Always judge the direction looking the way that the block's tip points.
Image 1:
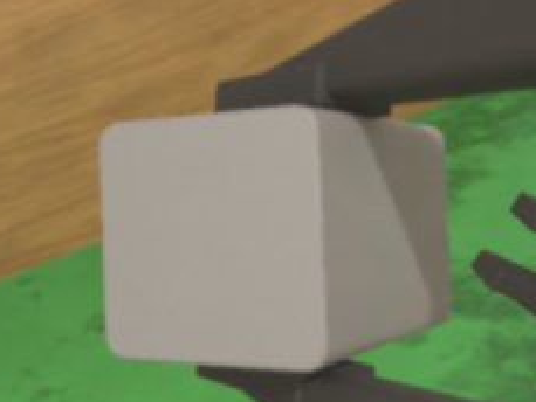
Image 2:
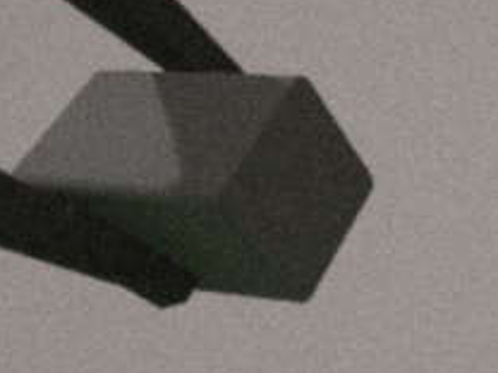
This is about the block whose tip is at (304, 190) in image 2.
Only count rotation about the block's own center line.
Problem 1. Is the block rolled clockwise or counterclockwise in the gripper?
counterclockwise
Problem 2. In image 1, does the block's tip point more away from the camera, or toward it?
away
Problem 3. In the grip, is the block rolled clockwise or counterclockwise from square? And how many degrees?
counterclockwise, 4.5 degrees
